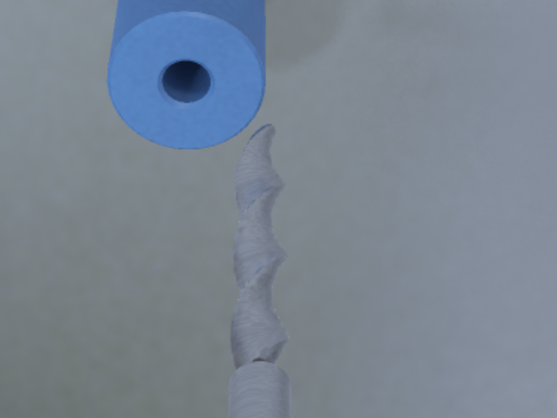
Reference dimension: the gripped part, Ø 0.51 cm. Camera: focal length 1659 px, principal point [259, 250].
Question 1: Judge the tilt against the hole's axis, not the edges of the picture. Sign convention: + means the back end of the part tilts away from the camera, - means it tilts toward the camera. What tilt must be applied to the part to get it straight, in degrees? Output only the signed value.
+3
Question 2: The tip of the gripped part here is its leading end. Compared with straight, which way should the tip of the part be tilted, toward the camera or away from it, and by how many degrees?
Toward the camera, 3°
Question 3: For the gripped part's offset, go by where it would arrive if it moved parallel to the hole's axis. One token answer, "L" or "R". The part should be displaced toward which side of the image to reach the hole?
L
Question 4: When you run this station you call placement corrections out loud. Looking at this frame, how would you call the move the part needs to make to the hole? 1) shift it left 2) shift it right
1
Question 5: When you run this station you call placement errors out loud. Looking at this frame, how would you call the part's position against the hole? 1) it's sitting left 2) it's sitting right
2
